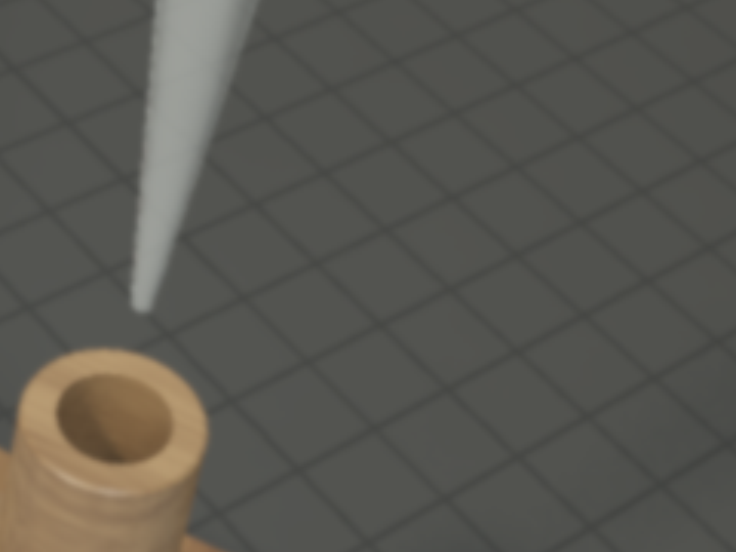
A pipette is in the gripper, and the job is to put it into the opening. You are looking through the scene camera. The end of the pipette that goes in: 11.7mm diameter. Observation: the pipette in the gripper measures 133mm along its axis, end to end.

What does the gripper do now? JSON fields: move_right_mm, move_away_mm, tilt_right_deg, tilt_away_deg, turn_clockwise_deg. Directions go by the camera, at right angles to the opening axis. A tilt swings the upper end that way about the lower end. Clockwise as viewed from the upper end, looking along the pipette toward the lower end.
{"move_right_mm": -0.3, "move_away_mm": 0.3, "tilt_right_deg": 0, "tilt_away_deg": 0, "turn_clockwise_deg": 0}

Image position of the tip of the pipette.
(142, 303)

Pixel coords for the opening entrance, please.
(114, 418)

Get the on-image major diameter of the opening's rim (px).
119

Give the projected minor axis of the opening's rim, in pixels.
89

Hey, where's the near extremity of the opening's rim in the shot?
(105, 463)

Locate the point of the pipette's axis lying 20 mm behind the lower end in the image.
(171, 165)

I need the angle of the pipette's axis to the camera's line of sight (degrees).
45

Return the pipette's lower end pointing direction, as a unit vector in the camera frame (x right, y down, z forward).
[-0.16, 0.82, 0.55]

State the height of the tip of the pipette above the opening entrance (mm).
18

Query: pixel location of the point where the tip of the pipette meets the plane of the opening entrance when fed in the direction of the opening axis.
(116, 421)
